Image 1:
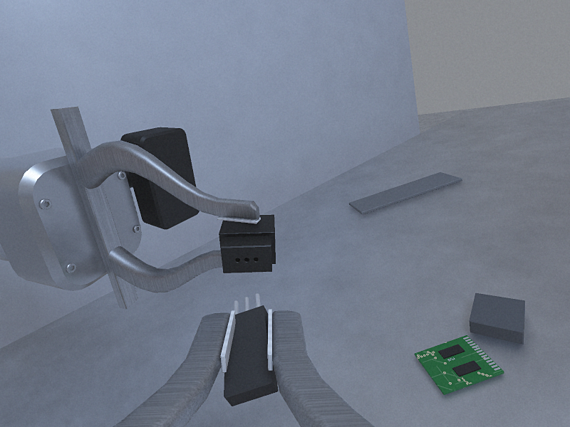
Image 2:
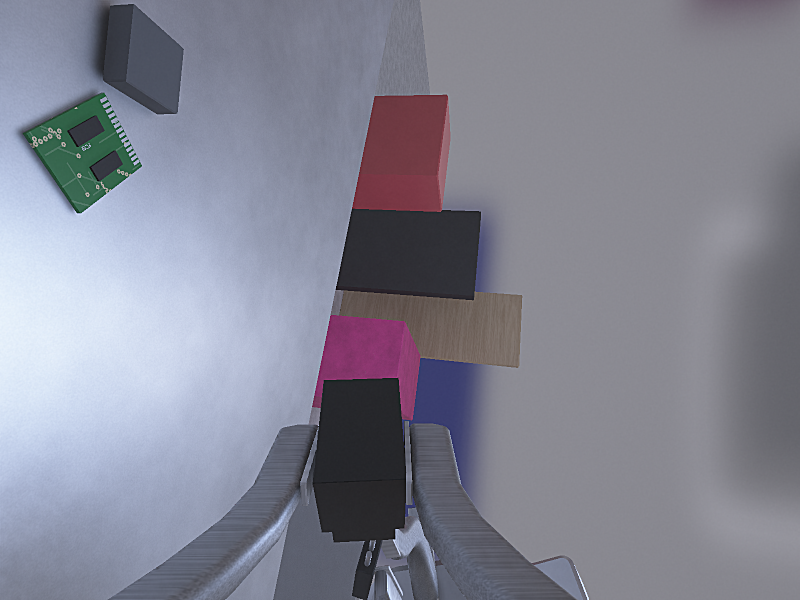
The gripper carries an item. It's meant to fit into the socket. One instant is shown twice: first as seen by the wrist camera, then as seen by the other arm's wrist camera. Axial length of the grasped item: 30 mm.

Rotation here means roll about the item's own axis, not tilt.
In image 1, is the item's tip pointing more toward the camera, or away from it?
away
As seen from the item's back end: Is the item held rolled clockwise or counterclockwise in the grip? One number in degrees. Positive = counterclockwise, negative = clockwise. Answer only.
+17
